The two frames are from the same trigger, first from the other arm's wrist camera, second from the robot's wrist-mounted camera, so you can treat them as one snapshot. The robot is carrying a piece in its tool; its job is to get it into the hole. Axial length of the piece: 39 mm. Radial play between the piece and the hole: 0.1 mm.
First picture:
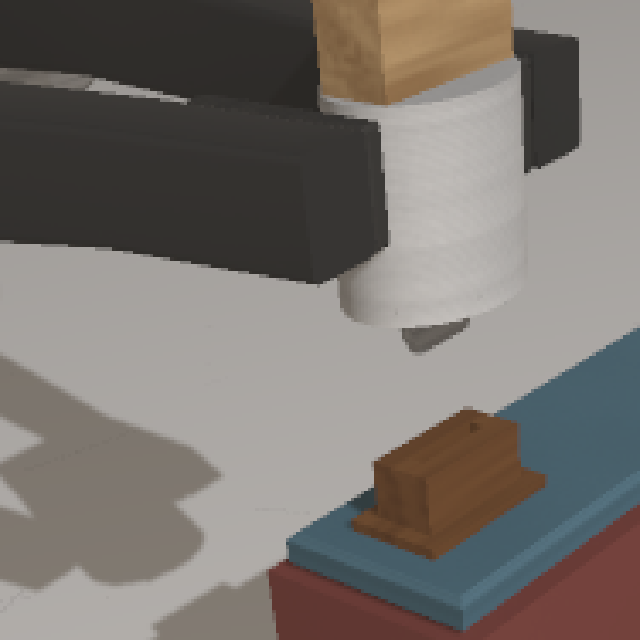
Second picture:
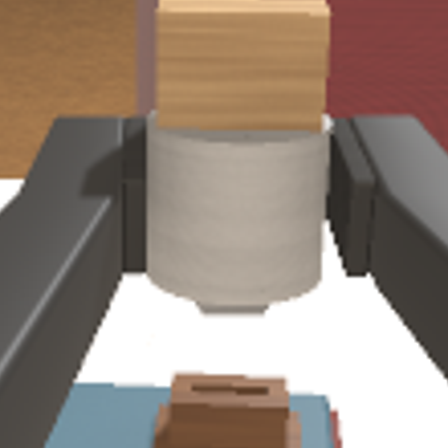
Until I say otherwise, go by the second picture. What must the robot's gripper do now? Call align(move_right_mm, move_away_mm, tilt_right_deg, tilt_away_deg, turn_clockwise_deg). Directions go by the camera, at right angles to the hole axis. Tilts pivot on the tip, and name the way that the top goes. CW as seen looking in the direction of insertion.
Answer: align(0.0, 0.0, 0, 0, 2)
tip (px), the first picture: [439, 340]
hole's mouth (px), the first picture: [447, 441]
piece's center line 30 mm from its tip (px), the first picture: [417, 25]
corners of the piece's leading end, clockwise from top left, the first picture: [410, 352], [457, 325], [467, 328], [420, 354]
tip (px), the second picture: [232, 313]
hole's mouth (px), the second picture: [229, 389]
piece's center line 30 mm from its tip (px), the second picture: [240, 83]
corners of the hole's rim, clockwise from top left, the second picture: [191, 383], [267, 387], [267, 395], [191, 391]
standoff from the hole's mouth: 11.3 mm
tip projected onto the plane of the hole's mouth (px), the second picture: [229, 389]
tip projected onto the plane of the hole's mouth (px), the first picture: [446, 441]
